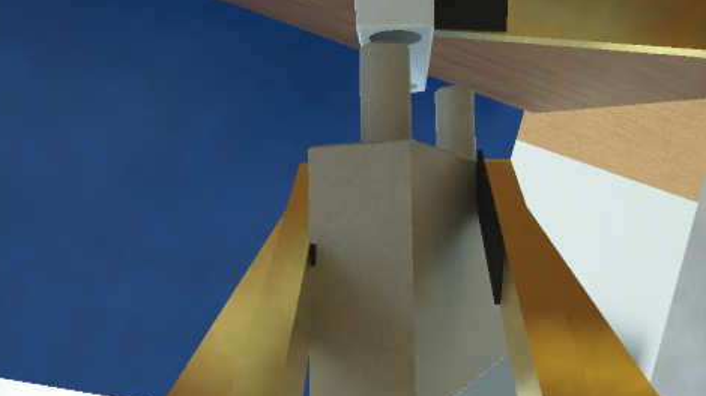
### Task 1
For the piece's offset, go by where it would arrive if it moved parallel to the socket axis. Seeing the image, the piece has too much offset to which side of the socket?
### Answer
The right
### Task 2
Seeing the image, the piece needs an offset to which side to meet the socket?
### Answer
The left
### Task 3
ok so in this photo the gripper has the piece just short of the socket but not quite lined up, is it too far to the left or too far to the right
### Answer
too far to the right
